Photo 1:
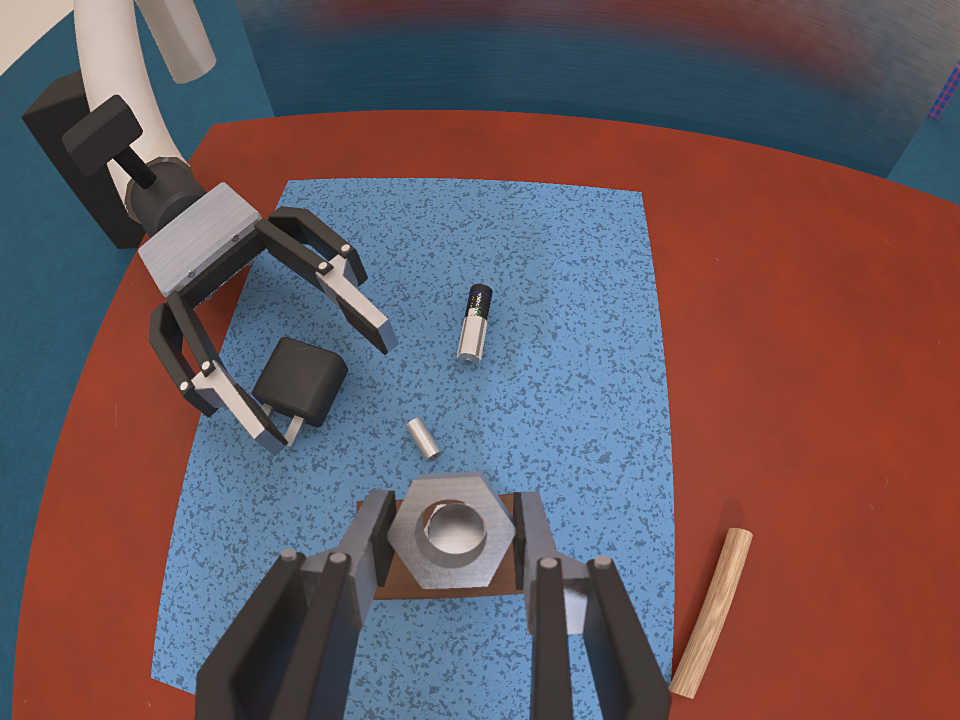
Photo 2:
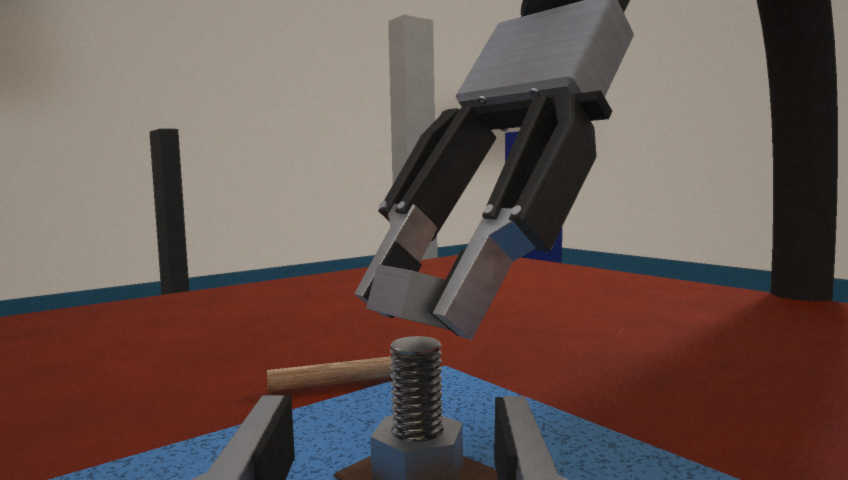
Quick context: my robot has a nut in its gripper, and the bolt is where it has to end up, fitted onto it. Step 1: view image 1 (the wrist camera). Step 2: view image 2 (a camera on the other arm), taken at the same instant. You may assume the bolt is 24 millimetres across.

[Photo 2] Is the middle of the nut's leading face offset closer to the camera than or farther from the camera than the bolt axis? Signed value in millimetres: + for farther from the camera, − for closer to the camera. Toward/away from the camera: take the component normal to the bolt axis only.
-1
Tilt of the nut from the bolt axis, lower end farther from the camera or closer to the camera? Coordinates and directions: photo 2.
Closer
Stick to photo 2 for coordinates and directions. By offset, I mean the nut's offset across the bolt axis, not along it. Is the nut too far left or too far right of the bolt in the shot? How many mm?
Left, 1 mm
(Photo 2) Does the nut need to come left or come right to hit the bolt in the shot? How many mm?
Right, 1 mm
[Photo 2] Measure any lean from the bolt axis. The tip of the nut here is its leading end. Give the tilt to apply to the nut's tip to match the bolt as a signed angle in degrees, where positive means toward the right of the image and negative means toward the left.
+15.3°
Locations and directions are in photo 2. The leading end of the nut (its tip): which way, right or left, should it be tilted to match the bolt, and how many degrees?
Right, 15.3°
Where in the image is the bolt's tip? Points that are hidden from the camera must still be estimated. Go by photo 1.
(456, 530)
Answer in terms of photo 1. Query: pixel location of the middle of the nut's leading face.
(454, 522)
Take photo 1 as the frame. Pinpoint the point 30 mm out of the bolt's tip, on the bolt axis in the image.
(451, 518)
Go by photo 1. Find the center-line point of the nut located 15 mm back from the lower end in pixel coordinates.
(451, 531)
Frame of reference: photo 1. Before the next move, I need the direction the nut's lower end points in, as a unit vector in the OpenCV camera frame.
[0.02, 0.13, 0.99]
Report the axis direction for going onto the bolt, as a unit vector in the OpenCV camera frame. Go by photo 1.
[0.02, 0.46, 0.89]
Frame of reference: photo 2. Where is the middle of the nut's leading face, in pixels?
(412, 320)
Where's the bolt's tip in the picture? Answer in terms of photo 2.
(415, 342)
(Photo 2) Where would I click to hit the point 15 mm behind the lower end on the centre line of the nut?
(420, 288)
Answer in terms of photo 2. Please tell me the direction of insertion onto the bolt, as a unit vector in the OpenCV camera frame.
[0.02, 0.99, 0.12]
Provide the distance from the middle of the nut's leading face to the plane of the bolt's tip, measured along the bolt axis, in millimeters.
11
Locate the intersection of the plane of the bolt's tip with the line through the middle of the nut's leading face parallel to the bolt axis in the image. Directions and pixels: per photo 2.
(413, 343)
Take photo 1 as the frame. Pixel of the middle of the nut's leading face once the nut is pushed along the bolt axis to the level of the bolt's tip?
(456, 527)
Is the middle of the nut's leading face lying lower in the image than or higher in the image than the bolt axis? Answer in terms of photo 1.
Higher
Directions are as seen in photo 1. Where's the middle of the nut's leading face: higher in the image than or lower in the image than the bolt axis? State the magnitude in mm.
1 mm higher
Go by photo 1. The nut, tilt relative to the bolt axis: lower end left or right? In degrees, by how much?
0.3° right
